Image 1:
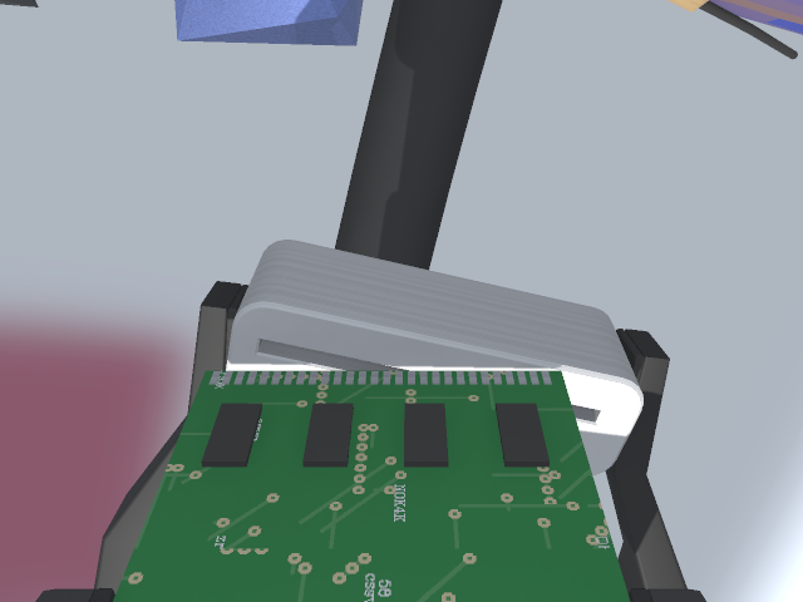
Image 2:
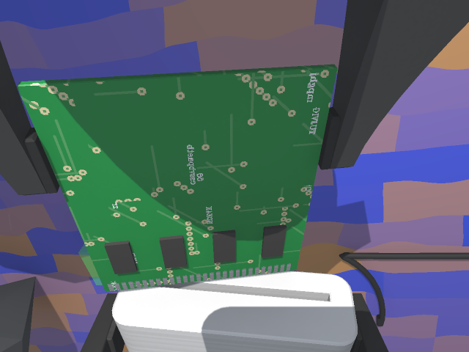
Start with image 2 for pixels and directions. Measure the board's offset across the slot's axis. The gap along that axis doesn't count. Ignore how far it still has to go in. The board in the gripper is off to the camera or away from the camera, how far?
Away from the camera, 3 mm.
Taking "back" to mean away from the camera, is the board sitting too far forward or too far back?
too far back
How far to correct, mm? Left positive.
-8 mm
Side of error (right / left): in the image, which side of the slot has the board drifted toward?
Left
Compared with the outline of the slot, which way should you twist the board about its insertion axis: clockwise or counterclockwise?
Twist it clockwise.
